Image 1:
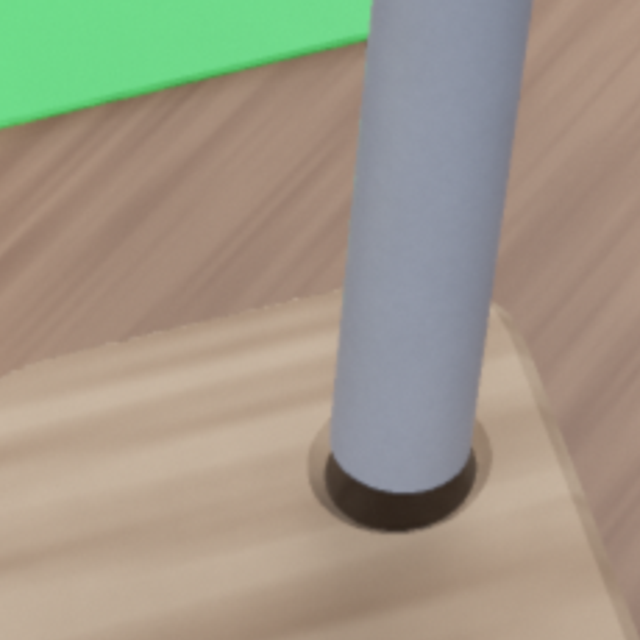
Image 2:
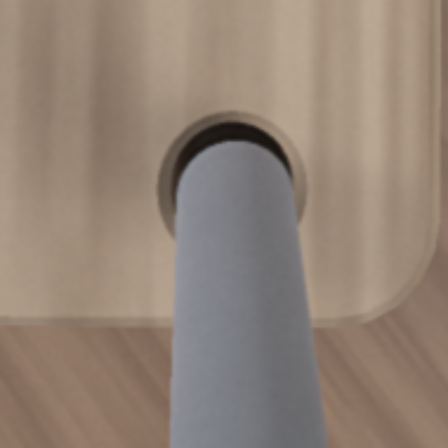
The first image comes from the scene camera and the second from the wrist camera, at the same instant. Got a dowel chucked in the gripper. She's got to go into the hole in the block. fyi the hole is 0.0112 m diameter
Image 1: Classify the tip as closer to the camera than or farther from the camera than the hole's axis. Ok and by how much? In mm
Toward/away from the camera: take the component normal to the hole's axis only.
0 mm
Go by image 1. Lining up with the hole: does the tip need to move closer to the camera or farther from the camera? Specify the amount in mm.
0 mm
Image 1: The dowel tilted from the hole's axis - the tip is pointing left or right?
left
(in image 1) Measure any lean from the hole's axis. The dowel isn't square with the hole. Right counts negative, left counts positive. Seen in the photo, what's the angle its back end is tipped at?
-9°
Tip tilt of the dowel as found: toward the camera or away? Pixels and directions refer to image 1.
As found, the tip is tilted 3° toward the camera.
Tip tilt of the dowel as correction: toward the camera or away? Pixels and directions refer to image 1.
As correction, the tip should be tilted 3° away from the camera.
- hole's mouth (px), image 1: (399, 460)
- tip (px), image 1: (400, 439)
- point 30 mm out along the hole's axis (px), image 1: (369, 175)
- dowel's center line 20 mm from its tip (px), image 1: (423, 240)
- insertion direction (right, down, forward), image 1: [0.02, 0.72, 0.70]
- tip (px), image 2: (235, 198)
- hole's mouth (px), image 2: (232, 189)
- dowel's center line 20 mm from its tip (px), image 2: (241, 318)
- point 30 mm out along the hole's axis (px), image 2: (233, 310)
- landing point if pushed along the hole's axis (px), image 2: (235, 192)
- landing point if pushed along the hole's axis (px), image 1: (402, 457)
